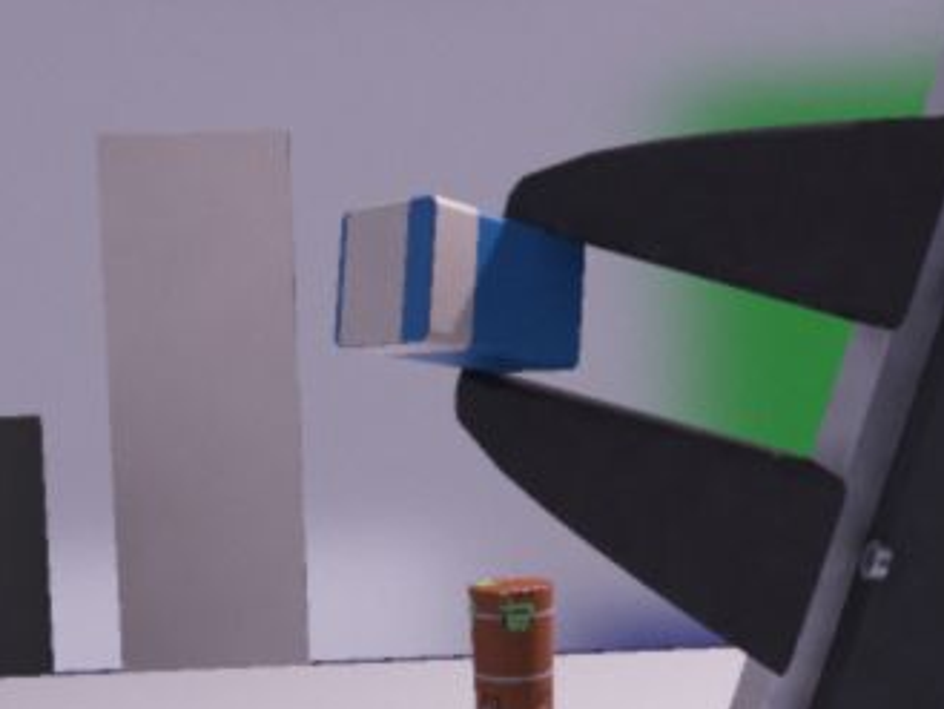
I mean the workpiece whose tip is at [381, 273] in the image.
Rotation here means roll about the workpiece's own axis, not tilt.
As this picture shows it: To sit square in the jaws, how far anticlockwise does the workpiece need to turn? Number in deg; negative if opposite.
-17
